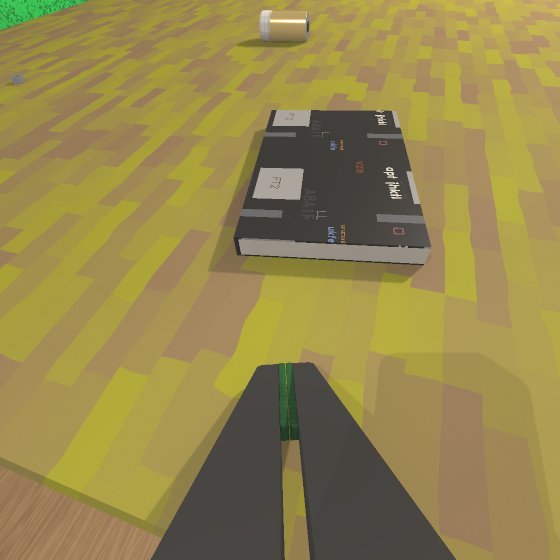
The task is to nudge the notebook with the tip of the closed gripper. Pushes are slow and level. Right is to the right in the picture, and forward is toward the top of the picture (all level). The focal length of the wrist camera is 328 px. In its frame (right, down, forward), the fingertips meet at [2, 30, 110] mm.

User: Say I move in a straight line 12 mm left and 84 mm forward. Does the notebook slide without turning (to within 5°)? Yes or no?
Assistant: No

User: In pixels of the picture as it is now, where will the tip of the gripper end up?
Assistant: [259, 212]
